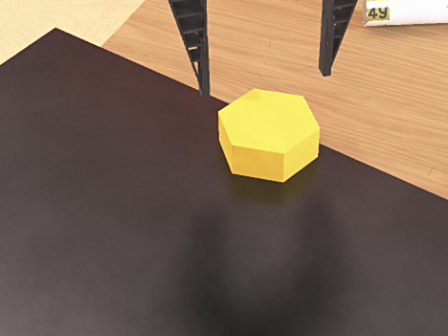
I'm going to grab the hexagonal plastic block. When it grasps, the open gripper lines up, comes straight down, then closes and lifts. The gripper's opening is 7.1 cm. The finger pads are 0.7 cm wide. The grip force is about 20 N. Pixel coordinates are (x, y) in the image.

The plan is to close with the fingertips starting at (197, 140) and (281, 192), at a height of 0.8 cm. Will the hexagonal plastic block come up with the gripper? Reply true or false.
false
